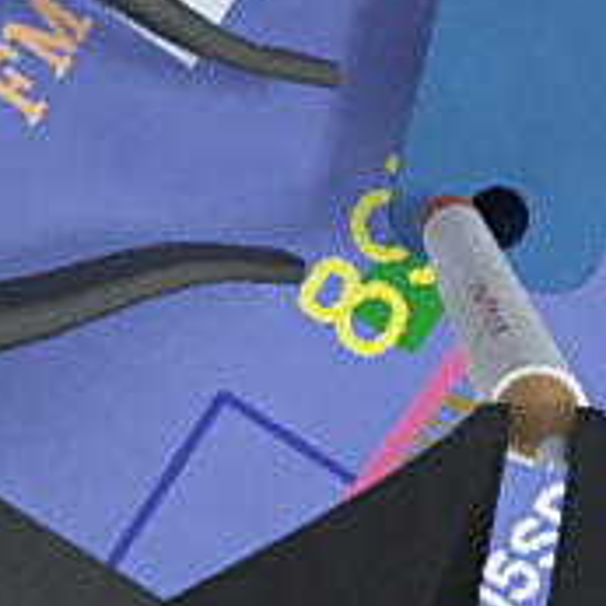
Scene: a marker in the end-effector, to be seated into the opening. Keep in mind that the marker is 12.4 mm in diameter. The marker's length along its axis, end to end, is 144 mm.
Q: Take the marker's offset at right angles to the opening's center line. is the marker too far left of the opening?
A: yes

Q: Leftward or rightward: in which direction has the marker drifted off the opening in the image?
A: Leftward

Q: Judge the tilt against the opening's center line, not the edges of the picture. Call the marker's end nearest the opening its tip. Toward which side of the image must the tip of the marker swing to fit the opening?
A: Right

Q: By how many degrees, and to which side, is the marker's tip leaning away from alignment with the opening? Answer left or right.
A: 7 degrees, left

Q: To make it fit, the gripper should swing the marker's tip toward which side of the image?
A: Right
